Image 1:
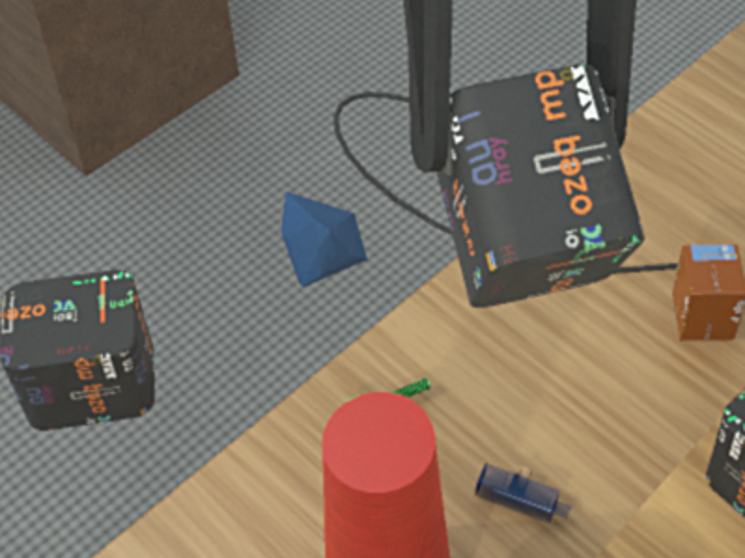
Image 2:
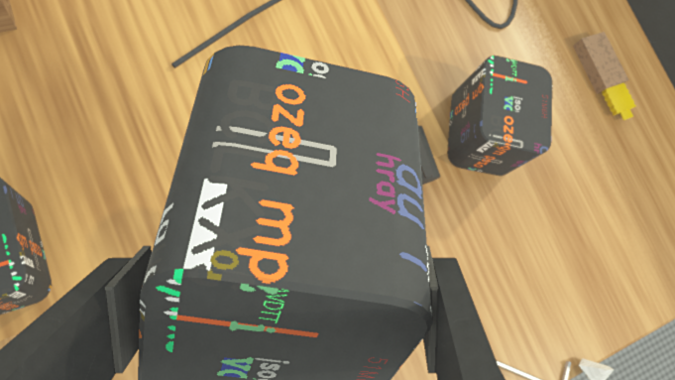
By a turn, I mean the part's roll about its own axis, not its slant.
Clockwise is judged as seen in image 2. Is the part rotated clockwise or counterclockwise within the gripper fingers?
Clockwise

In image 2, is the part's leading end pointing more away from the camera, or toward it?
Away

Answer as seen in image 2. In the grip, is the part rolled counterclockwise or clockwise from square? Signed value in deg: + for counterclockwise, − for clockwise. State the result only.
-16
